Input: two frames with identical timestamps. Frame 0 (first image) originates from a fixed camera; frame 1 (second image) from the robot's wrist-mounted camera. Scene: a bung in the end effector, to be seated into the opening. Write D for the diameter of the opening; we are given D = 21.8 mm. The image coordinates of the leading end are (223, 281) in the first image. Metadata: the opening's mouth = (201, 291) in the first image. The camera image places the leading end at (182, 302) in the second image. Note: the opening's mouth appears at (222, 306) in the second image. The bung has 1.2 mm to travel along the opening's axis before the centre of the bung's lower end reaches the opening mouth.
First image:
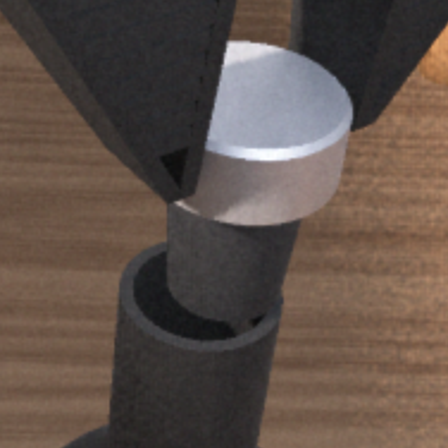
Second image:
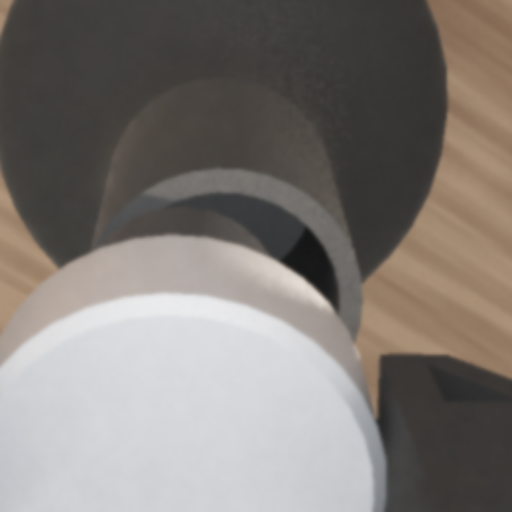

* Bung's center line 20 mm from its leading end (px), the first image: (238, 181)
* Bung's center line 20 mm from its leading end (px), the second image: (177, 398)
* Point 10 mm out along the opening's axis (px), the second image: (222, 350)
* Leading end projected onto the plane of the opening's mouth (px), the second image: (182, 297)
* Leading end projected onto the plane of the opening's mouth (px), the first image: (222, 287)
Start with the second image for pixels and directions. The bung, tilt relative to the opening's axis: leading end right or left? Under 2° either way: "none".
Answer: none
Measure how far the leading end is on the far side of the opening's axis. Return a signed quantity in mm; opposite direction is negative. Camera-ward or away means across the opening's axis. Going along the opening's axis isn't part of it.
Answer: -1
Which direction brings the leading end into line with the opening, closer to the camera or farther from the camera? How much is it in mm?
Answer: 1 mm farther
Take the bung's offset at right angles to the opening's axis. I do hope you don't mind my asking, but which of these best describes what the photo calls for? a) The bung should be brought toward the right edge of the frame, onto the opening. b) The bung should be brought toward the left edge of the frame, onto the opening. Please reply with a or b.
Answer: a
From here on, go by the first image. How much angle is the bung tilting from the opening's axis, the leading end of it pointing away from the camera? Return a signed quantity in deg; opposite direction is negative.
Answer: 0.0
